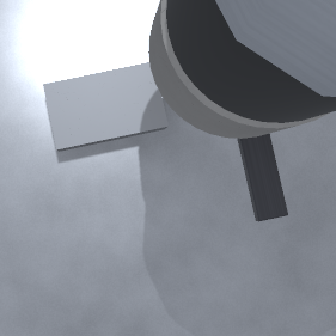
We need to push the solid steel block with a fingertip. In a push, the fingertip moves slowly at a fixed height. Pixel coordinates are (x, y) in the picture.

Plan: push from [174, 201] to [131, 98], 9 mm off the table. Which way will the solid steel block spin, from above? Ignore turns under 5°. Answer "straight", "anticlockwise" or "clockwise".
anticlockwise
